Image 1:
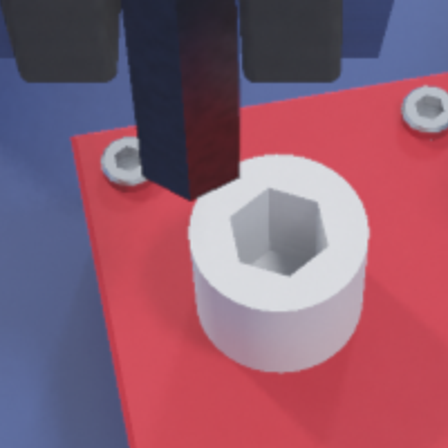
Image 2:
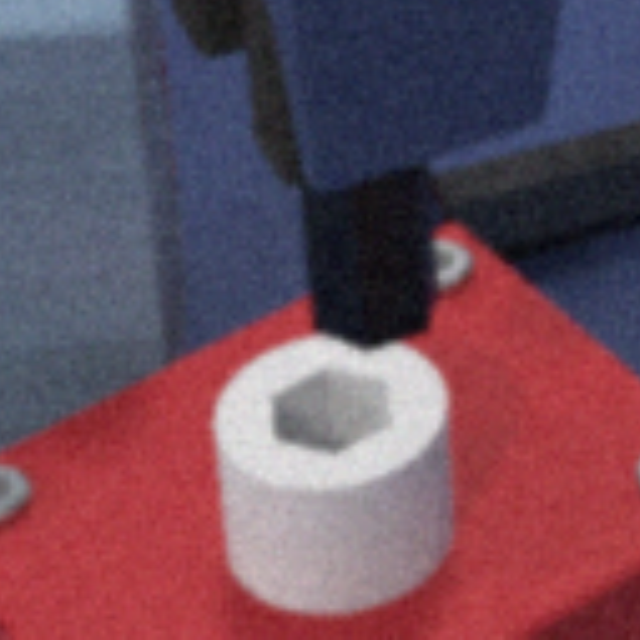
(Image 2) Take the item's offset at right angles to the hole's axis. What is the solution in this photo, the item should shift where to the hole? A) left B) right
A

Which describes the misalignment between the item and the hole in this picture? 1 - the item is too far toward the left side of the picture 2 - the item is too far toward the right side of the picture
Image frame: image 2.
2

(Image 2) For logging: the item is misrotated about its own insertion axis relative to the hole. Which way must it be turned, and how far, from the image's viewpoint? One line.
counterclockwise 12 degrees

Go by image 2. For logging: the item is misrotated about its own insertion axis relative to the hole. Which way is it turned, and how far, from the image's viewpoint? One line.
clockwise 12 degrees

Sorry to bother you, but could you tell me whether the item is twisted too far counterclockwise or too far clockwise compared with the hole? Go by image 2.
Clockwise

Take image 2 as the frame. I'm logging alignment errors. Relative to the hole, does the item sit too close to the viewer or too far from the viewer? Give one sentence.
It sits too close to the viewer.
